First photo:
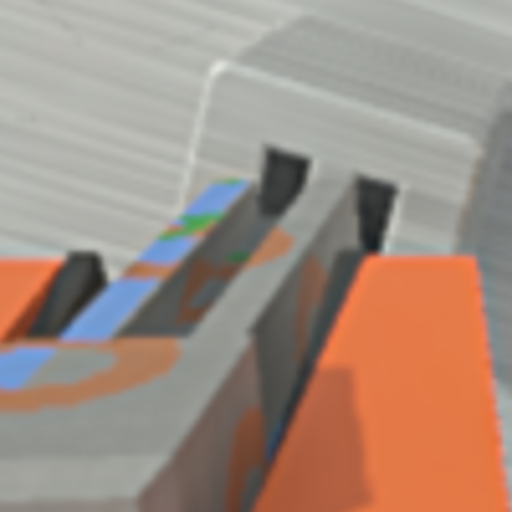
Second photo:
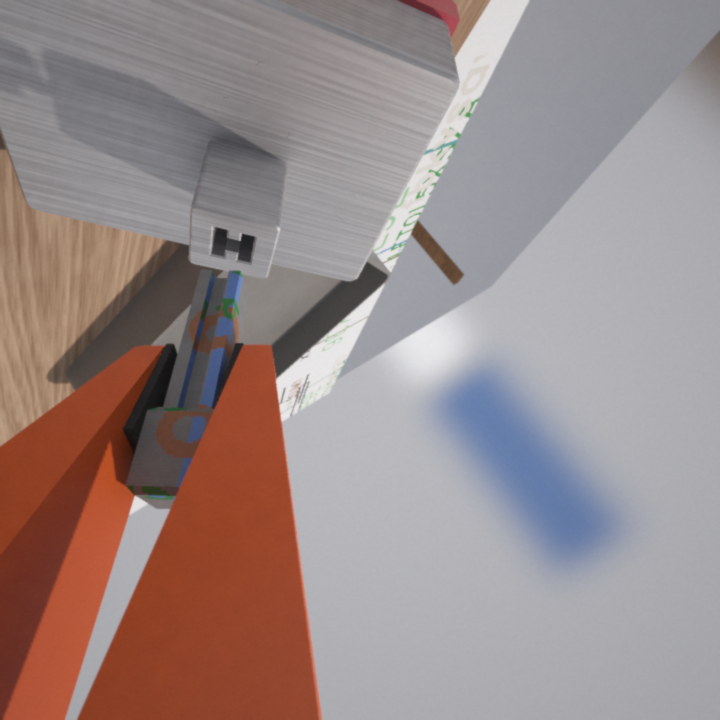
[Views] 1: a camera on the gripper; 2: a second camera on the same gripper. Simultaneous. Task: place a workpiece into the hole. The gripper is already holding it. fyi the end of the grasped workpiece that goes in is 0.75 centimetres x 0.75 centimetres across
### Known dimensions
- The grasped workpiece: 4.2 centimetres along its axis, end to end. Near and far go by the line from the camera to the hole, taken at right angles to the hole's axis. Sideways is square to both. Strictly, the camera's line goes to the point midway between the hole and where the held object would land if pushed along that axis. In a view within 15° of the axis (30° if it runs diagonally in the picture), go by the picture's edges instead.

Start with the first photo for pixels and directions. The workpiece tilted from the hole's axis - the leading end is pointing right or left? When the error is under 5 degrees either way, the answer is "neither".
neither

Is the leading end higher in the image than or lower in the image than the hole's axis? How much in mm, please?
Higher, 1.5 mm

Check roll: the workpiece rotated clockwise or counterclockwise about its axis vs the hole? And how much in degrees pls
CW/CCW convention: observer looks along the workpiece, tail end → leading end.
Counterclockwise, 19 degrees

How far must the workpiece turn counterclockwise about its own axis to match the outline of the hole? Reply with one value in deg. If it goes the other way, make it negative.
-19

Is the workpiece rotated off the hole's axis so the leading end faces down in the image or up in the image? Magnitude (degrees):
Up, 1 degree
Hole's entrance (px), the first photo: x=317, y=229
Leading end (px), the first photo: x=291, y=244
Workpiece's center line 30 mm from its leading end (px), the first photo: x=130, y=465
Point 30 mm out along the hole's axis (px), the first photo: x=163, y=413
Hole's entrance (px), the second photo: x=232, y=246
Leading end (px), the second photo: x=225, y=282
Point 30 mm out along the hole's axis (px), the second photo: x=207, y=378
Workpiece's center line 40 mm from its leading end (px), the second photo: x=178, y=487
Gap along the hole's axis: 8.1 mm
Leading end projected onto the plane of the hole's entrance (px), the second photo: x=231, y=251
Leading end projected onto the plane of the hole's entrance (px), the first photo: x=324, y=206
